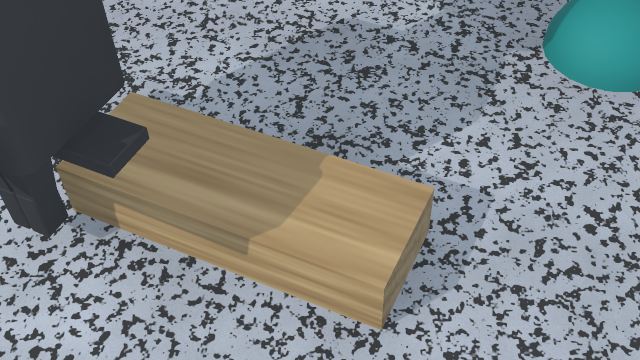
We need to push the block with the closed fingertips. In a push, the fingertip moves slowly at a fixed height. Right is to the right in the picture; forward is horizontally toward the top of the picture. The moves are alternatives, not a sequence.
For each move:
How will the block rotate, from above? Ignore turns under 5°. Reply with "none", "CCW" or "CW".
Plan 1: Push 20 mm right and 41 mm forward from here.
CW
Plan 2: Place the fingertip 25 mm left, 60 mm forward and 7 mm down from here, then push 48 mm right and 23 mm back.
none
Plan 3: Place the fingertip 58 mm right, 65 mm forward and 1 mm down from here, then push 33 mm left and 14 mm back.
CCW
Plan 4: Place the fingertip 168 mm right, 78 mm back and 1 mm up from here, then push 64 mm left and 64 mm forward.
none
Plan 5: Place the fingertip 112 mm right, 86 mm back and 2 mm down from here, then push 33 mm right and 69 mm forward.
CCW
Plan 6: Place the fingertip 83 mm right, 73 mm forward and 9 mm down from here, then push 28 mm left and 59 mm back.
CCW
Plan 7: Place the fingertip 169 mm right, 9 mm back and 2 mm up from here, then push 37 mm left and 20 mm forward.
CCW
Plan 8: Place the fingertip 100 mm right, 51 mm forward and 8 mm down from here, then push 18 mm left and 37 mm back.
none
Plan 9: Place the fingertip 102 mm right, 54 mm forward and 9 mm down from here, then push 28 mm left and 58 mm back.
none
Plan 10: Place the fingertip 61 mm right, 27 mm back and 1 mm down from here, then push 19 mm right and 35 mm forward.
none
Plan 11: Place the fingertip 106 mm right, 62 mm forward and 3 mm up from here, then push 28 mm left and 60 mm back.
none
